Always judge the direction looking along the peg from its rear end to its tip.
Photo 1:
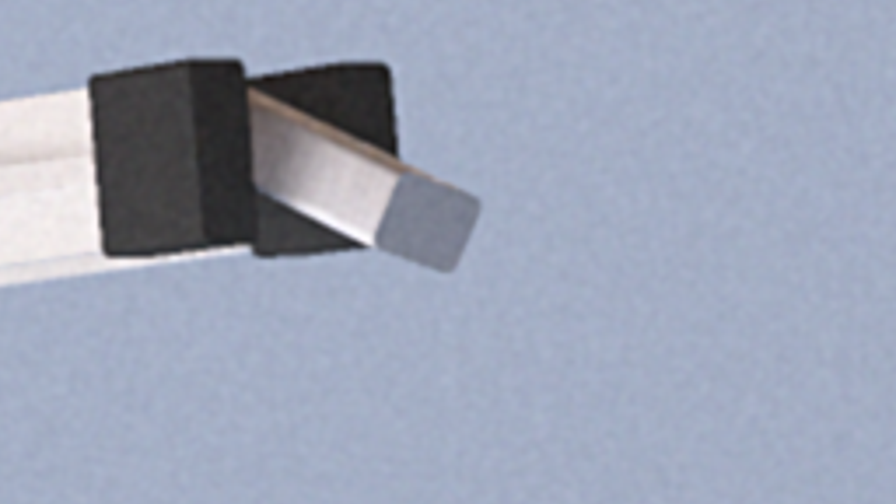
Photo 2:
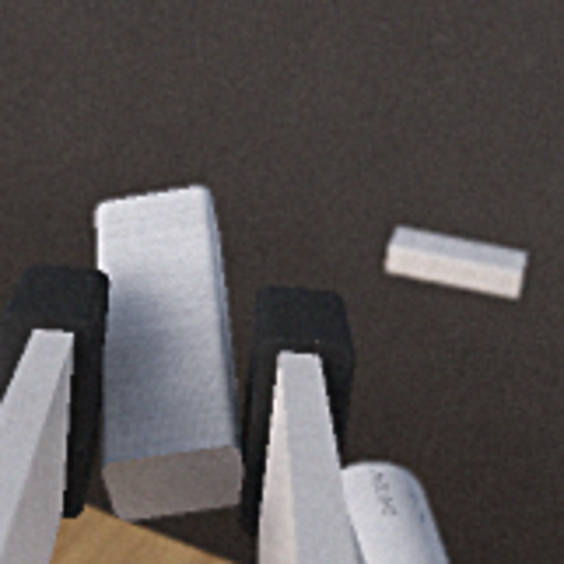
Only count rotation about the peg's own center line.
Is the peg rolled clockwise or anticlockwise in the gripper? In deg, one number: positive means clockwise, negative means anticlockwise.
-13
